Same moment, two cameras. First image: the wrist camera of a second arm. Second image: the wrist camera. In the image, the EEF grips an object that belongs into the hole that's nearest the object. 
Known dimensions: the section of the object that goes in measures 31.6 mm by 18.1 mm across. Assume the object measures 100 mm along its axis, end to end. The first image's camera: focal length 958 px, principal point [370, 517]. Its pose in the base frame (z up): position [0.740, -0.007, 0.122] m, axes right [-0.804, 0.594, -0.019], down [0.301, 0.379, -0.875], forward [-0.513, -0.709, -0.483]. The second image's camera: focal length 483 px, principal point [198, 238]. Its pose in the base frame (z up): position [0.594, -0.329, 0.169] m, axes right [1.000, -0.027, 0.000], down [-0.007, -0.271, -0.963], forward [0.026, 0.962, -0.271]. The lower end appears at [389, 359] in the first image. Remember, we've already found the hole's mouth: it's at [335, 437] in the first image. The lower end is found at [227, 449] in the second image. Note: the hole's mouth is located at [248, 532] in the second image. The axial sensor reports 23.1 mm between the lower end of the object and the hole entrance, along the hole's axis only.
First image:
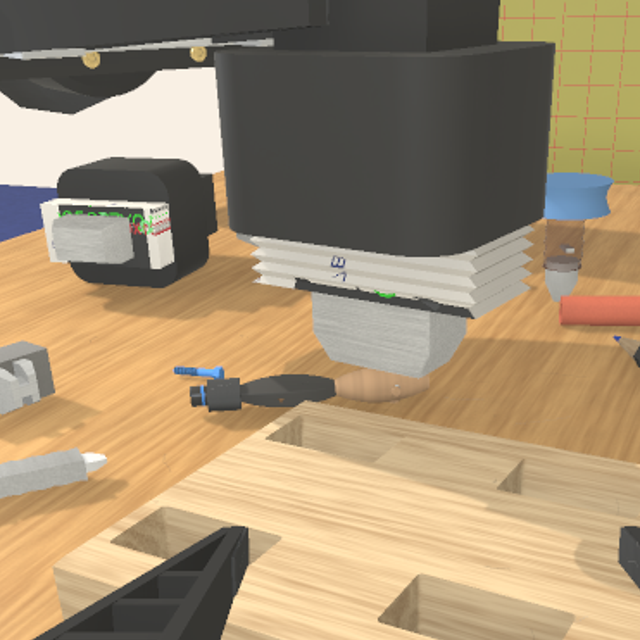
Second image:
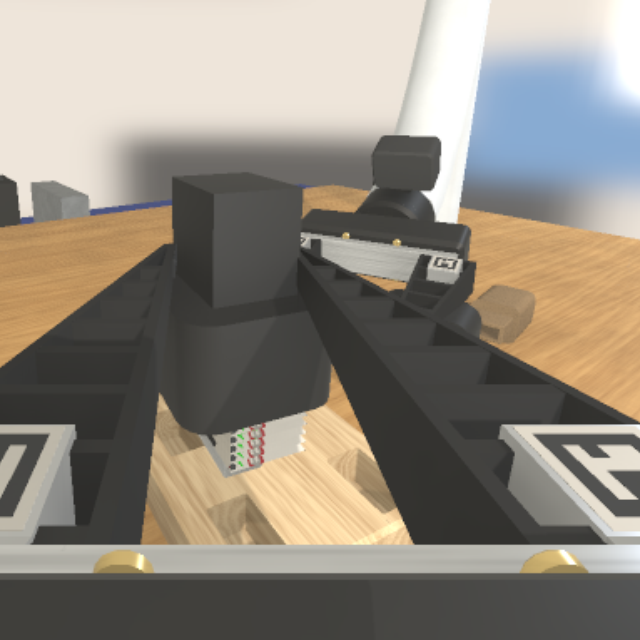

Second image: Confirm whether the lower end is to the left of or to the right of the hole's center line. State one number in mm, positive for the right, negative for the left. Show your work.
Lower end at [227, 449], hole at [248, 532]
Gap along the axis ≈ 23.1 mm
Pushed straight in, it lands at [226, 500]
Its miss has a component of 22.4 px to the left
Scale that way ≈ 2.72 px/mm
Offset = 22.4 / 2.72 = 8.2 mm
Answer: -8.2
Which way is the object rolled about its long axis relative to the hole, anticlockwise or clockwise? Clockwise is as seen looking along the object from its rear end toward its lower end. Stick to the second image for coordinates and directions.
clockwise
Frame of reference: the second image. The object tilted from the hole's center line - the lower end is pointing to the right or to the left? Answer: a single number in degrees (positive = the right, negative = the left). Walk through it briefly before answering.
Lower end at [227, 449]
50 mm back along its center line: [230, 326]
If it were straight, that would be at [230, 326]
The difference has a component of 0.0 px to the right
At about 2.92 px/mm, that's 0.0 / 2.92 = 0.0 mm
Its rear end leans asin(0.0 / 50) = 0° that way
Answer: 0
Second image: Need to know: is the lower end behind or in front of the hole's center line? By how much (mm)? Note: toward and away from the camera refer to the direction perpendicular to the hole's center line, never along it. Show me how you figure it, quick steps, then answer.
The second image: lower end at [227, 449], hole at [248, 532]
The first image: lower end at [389, 359], hole at [335, 437]
Let g be the gap along the axis, d the offset away from the second image's camera, and s the offset to the right in the second image
s ≈ -8.2 mm
In the second image it looks 25.6 mm out along the axis: 0.68 g + 0.73 d + 0.02 s = 25.6
In the first image it looks 17.6 mm out along the axis: 0.91 g - 0.36 d - 0.18 s = 17.6
Solving: g = 23.1 mm, d = 13.7 mm
Answer: behind, 13.7 mm
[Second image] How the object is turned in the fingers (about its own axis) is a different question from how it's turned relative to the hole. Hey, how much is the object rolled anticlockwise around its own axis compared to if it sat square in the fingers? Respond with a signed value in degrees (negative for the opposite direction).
22
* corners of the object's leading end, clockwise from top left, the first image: [329, 359], [362, 342], [450, 360], [419, 378]
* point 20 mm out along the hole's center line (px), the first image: [332, 362]
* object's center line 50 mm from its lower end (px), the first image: [387, 133]
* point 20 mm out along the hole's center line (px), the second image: [250, 486]
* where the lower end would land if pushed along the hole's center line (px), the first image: [390, 449]
